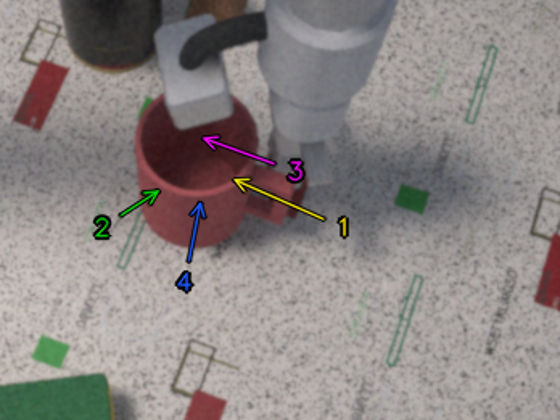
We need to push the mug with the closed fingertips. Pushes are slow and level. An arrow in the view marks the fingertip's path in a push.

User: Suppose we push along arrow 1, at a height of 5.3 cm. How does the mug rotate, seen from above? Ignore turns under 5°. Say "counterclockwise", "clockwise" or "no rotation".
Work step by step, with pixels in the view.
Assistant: The push goes from (323, 219) to (235, 180).
In the view, it goes mostly left.
The center of mass is at (203, 178). Projected to the push's height, it's at (204, 164).
The push's line passes through the center of mass.
Pushing left, through the center of mass, slides it with almost no turn.
Answer: no rotation
